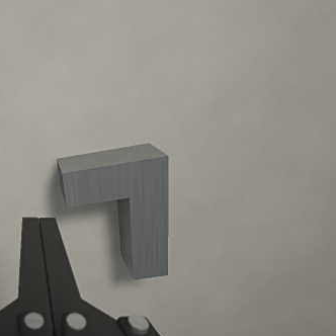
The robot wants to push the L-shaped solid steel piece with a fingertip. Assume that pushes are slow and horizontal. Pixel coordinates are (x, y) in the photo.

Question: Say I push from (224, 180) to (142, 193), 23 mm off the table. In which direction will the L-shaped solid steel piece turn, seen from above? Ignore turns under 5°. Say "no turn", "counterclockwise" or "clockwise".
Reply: counterclockwise
